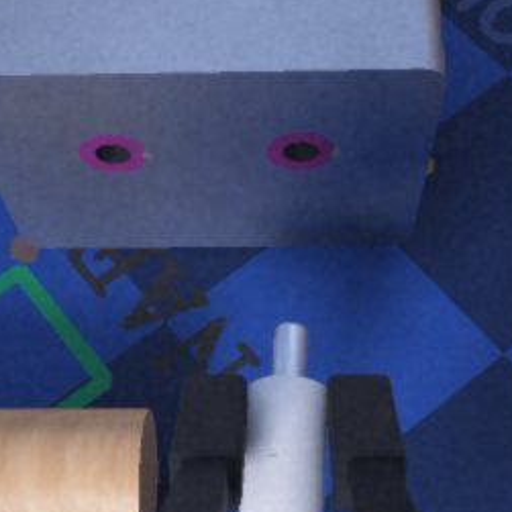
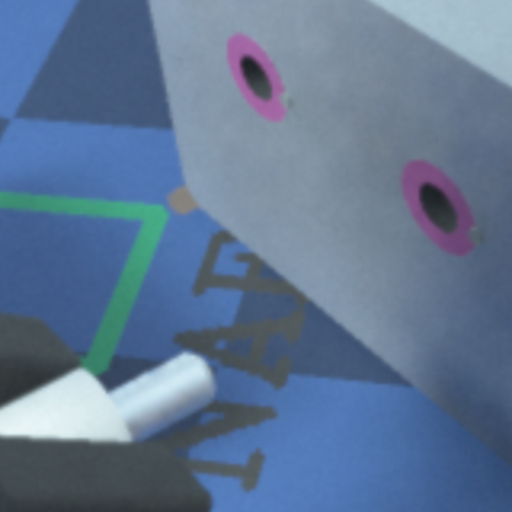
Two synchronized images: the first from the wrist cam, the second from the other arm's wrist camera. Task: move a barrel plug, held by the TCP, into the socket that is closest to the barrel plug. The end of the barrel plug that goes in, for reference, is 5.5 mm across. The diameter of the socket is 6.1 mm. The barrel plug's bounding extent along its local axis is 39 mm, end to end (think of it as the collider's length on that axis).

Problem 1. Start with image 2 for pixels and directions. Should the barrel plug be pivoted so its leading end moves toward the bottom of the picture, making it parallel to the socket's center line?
No
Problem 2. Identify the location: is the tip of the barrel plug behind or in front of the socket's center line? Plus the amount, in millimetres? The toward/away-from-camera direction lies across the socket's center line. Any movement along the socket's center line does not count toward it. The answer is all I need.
Behind, 4.2 mm
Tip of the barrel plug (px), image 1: [292, 327]
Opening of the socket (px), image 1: [300, 151]
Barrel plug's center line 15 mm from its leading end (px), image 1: [286, 415]
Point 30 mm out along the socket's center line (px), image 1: [303, 317]
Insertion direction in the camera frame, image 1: [0.01, -0.92, 0.40]
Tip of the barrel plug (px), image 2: [204, 374]
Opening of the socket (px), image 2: [438, 208]
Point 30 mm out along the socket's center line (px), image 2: [209, 357]
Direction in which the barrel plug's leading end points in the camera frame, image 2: [0.80, -0.42, 0.42]
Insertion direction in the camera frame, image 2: [0.76, -0.49, 0.42]
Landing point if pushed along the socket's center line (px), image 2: [428, 227]
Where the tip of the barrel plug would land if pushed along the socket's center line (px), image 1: [290, 164]
